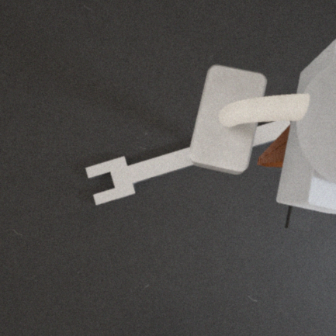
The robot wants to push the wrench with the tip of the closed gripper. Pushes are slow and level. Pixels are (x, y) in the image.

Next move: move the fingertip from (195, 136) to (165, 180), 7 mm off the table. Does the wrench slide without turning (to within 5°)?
Yes

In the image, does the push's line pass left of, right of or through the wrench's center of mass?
Through it

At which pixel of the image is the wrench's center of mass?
(182, 159)

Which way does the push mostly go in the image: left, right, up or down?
down
